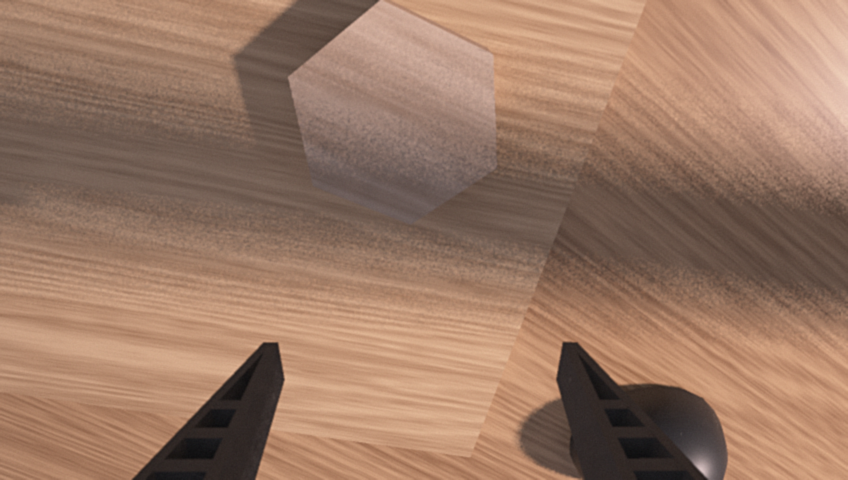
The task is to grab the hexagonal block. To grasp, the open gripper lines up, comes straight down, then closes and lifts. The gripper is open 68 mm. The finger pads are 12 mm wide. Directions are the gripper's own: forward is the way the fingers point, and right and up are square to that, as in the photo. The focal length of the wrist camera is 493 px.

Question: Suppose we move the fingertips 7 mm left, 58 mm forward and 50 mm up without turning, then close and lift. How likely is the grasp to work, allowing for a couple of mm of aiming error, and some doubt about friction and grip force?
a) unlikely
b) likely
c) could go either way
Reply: b
